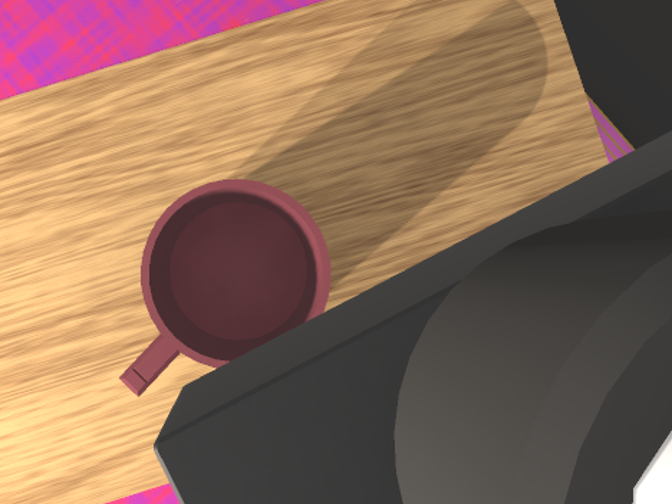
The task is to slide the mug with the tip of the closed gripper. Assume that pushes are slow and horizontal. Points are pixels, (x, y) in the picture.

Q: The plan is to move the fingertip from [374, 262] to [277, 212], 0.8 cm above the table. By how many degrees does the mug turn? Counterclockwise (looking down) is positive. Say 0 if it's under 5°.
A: 43
